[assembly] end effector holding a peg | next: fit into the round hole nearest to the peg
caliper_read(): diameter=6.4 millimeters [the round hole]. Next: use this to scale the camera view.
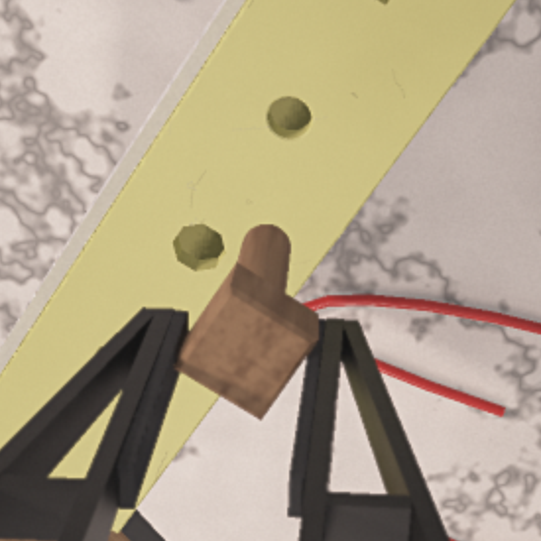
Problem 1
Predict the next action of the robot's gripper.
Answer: Tilt the peg's back end 10.1° farther from the camera, pivoting on its leading end. Move the peg 1.4 mm left and 2.8 mm closer to the camera. Then push it straight in.
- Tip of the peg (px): (266, 247)
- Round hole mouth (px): (289, 118)
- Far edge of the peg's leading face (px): (260, 269)
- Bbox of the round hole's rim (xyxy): [267, 97, 311, 139]
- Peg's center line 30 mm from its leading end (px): (250, 329)
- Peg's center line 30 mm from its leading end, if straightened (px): (233, 377)
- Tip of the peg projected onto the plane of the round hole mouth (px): (294, 138)
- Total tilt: 10.1°
